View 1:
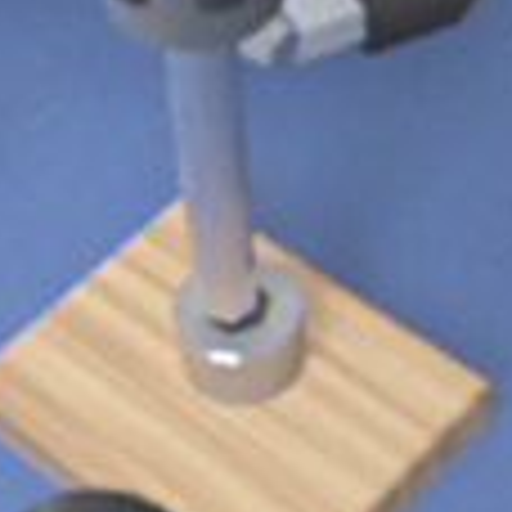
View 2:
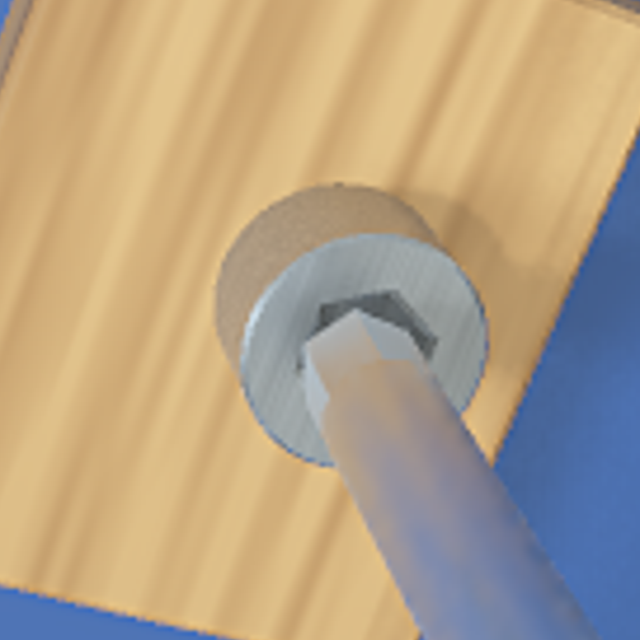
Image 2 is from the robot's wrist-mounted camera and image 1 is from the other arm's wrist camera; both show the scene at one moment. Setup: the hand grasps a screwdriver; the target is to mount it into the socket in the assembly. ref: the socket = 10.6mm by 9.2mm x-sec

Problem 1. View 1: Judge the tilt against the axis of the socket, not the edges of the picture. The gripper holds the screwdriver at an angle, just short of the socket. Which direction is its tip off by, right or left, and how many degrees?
Left, 1.5 degrees

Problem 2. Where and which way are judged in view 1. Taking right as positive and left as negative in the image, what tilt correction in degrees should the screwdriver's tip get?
1.5°

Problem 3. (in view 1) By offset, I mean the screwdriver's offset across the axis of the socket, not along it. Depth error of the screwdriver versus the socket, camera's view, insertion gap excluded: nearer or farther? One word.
nearer

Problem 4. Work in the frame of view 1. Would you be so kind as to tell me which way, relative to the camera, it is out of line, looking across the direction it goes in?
Toward the camera

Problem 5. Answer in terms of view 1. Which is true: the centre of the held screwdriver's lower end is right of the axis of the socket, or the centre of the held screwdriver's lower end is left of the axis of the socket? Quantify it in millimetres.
1 mm left

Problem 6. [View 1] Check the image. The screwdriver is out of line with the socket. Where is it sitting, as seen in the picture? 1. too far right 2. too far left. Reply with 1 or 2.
2

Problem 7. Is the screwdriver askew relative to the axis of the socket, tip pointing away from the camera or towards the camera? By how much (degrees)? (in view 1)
0.9 deg away
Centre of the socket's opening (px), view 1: (236, 305)
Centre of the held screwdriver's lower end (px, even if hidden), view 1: (226, 300)
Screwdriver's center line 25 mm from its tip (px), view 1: (216, 194)
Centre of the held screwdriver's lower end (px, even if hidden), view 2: (354, 363)
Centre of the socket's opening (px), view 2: (367, 355)
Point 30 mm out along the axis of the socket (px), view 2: (470, 522)
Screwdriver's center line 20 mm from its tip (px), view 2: (419, 479)
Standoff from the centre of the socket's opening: 3 mm
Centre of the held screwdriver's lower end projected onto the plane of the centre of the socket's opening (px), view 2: (346, 348)
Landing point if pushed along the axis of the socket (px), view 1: (228, 312)

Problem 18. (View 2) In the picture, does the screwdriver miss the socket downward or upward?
It misses upward in the picture.

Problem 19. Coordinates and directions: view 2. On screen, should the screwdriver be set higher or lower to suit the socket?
lower
